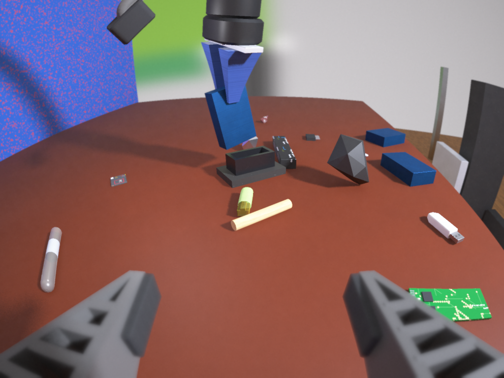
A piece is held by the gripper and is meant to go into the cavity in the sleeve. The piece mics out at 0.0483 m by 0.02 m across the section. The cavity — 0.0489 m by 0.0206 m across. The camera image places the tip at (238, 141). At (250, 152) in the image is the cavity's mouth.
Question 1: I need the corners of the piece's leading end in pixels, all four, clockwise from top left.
(219, 146), (248, 133), (256, 136), (226, 150)
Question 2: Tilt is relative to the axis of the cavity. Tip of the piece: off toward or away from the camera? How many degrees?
Away, 5°
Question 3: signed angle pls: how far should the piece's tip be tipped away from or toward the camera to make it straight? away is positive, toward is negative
-5°
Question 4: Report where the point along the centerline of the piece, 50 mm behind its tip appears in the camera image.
(229, 106)
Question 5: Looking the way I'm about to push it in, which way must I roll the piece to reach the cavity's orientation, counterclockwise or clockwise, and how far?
Clockwise, 6°.
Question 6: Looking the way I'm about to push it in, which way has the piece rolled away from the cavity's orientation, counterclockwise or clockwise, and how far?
Counterclockwise, 6°.
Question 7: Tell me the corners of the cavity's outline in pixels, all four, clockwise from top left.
(229, 153), (262, 147), (270, 151), (236, 158)
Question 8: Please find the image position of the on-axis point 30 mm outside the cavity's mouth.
(249, 130)
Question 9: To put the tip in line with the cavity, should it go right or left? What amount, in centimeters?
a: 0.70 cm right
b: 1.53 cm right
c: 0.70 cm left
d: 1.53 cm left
b
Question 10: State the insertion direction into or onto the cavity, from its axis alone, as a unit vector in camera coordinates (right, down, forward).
[0.03, 0.89, 0.46]
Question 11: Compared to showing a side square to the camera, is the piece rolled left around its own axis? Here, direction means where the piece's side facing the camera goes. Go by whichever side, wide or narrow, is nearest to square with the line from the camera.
no
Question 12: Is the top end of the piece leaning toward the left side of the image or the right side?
Left side
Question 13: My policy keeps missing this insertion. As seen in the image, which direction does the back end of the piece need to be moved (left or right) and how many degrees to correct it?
Right, 10 degrees
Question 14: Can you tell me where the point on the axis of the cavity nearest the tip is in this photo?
(249, 144)
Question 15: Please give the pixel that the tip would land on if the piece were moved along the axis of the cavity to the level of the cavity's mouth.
(238, 149)
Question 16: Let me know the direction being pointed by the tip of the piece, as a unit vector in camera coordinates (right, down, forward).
[0.20, 0.82, 0.53]
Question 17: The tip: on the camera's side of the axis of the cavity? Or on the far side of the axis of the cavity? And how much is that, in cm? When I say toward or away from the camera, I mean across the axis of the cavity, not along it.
Can't tell exactly from this view: somewhere between 0.70 cm to the far side and 2.40 cm to the far side. I'd look again from closer, or from another side.
